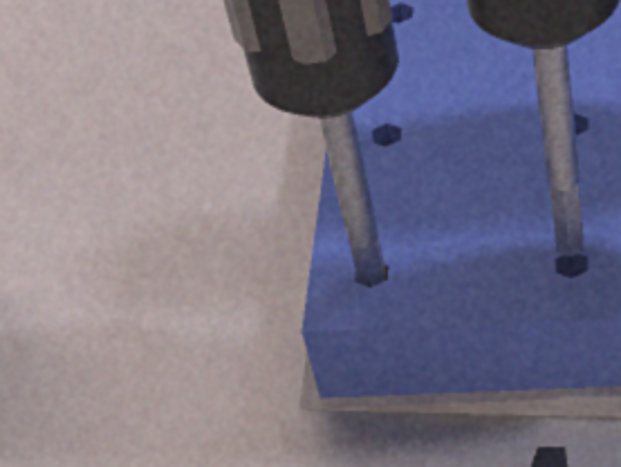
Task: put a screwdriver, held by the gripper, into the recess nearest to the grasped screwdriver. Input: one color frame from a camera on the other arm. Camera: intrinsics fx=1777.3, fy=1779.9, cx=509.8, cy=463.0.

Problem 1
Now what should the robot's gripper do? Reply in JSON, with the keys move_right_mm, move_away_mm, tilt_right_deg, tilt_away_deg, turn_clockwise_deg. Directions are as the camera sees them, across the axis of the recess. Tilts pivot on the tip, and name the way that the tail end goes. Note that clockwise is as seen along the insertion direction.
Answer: {"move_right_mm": -0.1, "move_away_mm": 0.0, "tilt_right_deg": 0, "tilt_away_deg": 0, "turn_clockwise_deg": 0}
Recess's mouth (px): (571, 264)
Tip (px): (570, 246)
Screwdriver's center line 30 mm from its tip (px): (547, 27)
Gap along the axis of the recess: 2.8 mm
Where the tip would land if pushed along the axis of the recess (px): (572, 264)
